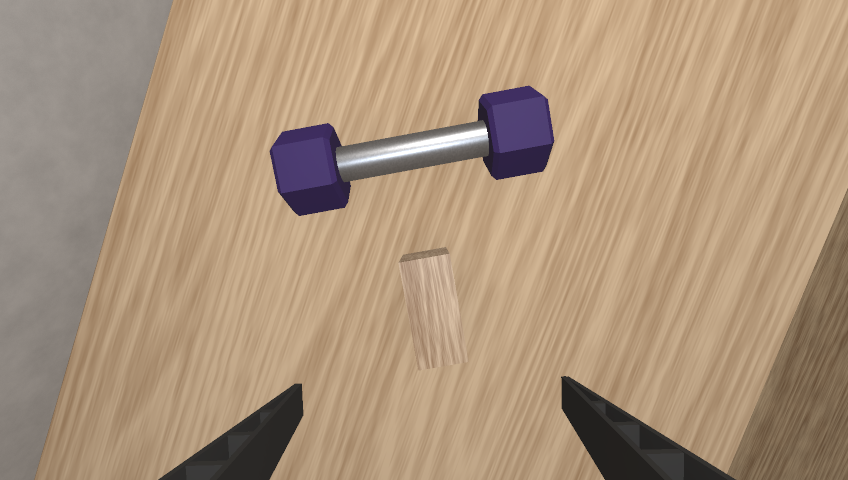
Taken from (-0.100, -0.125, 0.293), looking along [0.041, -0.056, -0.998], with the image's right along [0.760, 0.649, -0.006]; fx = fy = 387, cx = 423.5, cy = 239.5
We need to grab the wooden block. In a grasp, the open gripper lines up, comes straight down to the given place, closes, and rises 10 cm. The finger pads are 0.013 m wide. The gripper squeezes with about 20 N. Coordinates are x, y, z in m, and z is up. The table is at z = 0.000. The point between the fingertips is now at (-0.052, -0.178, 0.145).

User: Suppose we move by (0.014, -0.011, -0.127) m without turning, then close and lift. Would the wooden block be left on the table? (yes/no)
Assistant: no

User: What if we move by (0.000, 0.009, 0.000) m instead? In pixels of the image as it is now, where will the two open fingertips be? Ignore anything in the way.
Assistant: (316, 383) and (576, 375)

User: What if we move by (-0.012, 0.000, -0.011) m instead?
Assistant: (289, 369) and (531, 362)

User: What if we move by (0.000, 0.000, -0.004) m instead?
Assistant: (305, 394) and (557, 387)

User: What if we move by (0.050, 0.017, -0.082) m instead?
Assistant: (426, 366) and (594, 361)

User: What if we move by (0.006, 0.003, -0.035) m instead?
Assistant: (338, 367) and (549, 361)

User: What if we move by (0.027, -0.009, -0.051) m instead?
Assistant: (362, 398) and (555, 392)
